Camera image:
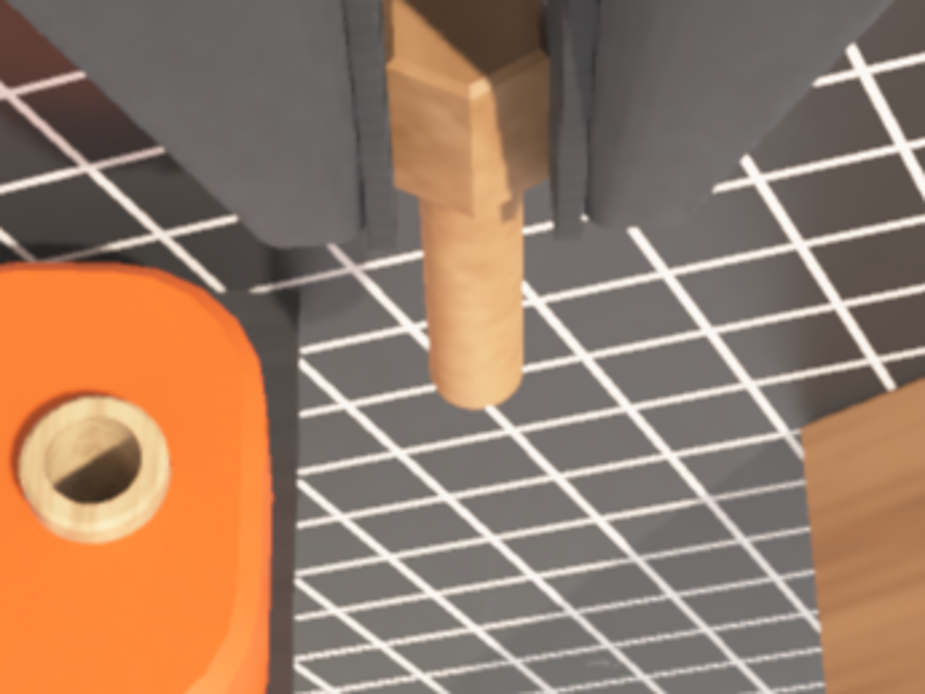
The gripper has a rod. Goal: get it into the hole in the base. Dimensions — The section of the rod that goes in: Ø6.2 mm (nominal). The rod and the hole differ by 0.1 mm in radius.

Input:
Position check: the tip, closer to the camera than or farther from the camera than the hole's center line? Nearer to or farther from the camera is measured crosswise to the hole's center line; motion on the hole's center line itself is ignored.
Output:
Farther
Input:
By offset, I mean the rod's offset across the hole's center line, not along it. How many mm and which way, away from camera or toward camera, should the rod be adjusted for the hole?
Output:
4.2 mm toward the camera.
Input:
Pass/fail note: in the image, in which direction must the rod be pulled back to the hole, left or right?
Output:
Left
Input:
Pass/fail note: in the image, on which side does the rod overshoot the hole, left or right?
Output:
Right
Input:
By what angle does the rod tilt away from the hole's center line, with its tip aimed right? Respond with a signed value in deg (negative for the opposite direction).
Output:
2.9
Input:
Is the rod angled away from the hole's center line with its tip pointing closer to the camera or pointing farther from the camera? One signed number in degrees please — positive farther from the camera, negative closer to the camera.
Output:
-4.8
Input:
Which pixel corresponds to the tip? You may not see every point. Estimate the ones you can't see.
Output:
(476, 368)
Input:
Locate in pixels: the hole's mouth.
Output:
(93, 459)
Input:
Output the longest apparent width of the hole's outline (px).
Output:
99 px
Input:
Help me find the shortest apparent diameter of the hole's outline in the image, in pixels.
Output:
88 px
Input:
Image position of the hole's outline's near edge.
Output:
(93, 505)
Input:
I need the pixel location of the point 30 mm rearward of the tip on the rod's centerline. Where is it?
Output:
(467, 94)
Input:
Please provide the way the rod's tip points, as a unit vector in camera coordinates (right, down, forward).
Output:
[0.02, 0.59, 0.81]
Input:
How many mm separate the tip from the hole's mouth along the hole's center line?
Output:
1.4 mm
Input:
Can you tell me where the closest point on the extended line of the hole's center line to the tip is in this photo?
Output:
(91, 451)
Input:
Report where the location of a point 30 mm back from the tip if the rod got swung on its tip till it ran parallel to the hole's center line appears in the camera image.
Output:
(498, 128)
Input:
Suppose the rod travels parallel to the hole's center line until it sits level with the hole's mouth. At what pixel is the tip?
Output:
(475, 377)
